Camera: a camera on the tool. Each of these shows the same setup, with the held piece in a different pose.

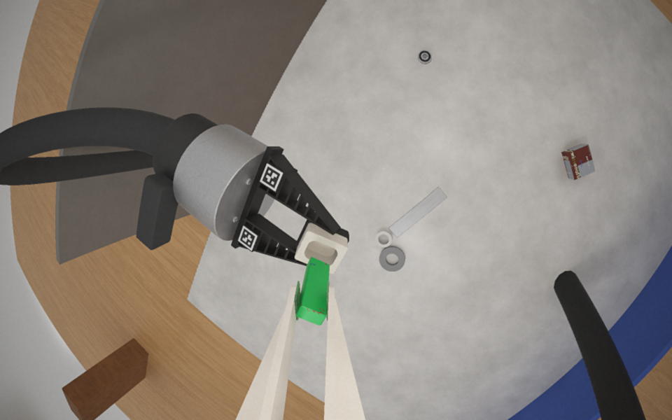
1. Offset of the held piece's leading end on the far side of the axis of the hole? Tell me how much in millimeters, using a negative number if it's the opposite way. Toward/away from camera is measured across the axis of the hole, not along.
+2.1

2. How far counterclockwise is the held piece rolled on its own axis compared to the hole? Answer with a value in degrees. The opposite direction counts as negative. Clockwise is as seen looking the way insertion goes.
0

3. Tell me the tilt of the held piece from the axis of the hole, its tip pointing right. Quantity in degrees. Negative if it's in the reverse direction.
+1

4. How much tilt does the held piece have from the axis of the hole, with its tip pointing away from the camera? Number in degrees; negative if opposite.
+5

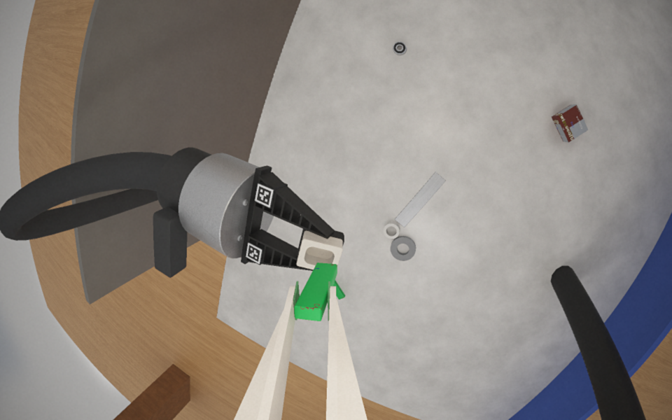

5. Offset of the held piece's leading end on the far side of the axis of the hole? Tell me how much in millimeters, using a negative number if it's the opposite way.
-8.6

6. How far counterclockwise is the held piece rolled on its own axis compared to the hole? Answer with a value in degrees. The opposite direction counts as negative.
+15

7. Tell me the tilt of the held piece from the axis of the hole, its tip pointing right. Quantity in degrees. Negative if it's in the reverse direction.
+9

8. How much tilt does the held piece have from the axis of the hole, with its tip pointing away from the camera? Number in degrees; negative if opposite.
+8

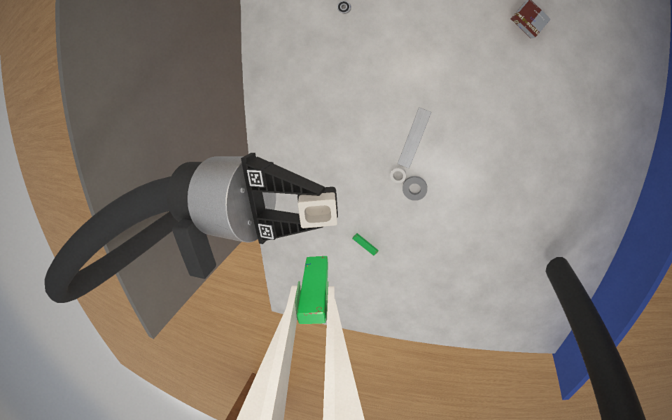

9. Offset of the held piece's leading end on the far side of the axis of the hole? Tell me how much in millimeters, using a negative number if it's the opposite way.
+2.1

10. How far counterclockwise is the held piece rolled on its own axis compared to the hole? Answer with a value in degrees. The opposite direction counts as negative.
0

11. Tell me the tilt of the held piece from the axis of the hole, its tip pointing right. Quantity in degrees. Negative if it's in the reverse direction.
+3

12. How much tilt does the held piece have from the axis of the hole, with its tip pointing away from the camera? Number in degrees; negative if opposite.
+5

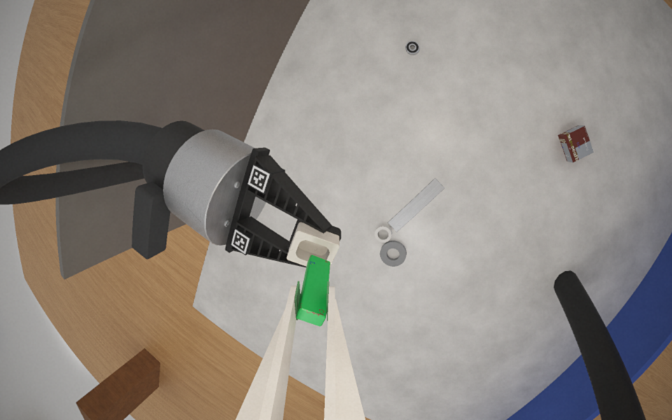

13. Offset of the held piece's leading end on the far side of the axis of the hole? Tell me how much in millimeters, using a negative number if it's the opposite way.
+1.3

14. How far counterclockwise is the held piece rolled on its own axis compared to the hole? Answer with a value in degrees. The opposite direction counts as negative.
-1

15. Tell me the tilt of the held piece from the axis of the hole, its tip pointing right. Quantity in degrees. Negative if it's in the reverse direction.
+2

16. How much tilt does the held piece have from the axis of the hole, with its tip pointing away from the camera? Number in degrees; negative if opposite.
+2
